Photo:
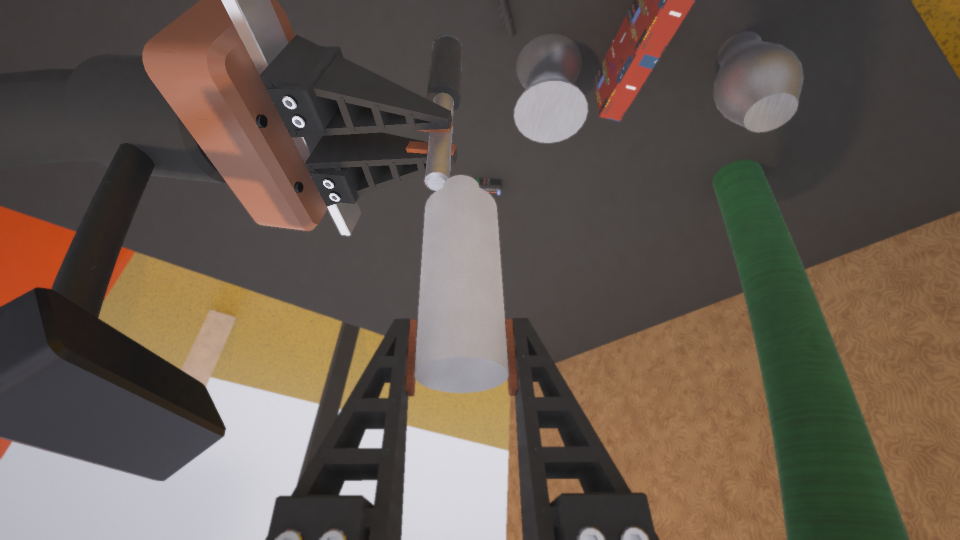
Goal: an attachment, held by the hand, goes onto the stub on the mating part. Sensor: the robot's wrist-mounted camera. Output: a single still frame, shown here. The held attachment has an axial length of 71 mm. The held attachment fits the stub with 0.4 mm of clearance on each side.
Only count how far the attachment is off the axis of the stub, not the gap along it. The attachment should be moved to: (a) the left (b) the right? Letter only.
a

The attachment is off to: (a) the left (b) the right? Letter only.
b

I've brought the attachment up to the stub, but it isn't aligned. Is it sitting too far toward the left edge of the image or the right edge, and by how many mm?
The right edge, 9 mm

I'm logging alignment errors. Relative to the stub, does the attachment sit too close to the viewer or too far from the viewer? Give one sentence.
It sits too close to the viewer.

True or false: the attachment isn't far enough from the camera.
True
